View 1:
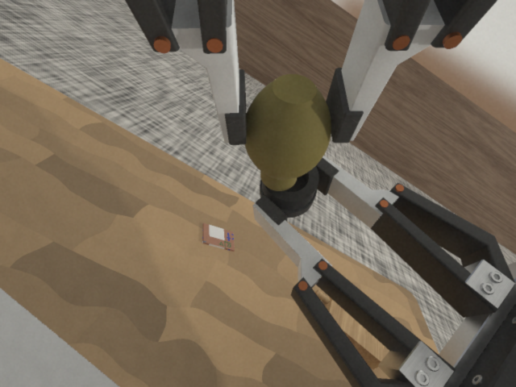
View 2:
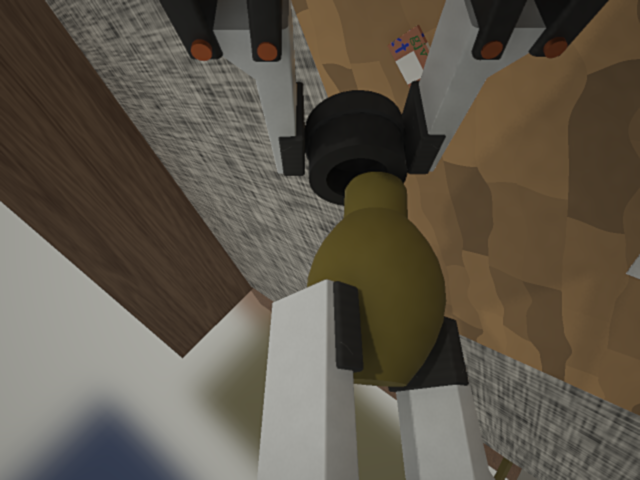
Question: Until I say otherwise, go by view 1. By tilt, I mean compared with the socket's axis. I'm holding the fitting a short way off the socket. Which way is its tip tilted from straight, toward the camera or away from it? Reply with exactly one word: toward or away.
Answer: toward
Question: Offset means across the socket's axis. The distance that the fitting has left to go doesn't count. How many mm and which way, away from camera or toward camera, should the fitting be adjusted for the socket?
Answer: 3 mm away from the camera.
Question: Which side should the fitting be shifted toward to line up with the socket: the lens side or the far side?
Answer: the far side
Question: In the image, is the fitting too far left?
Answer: Yes
